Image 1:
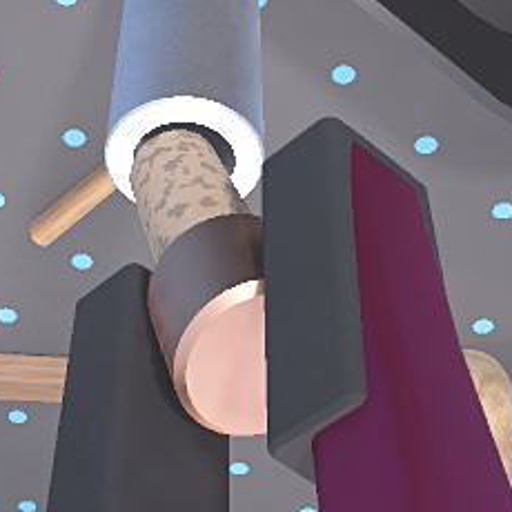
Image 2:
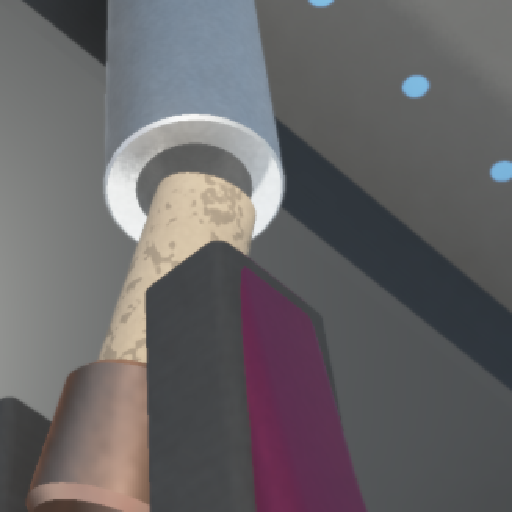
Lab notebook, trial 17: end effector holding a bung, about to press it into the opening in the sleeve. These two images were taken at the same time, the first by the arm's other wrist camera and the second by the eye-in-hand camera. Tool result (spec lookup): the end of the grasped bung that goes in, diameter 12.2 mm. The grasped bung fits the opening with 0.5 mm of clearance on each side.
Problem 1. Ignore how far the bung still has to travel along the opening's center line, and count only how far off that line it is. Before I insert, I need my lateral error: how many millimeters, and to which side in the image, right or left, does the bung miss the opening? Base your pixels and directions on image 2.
1.2 mm, right
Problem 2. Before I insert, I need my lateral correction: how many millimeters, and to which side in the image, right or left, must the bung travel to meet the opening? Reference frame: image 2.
1.2 mm, left
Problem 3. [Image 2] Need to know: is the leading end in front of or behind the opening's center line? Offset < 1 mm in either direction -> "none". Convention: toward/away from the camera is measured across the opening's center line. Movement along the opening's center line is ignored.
none
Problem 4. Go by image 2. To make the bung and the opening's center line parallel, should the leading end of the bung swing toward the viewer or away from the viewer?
away
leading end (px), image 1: (174, 172)
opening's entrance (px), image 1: (184, 160)
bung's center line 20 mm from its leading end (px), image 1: (214, 260)
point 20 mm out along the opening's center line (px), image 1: (177, 288)
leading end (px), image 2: (205, 205)
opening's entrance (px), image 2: (194, 190)
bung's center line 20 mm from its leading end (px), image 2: (160, 365)
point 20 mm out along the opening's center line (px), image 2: (203, 320)
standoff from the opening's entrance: 2.3 mm
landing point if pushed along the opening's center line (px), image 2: (204, 192)
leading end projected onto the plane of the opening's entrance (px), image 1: (174, 159)
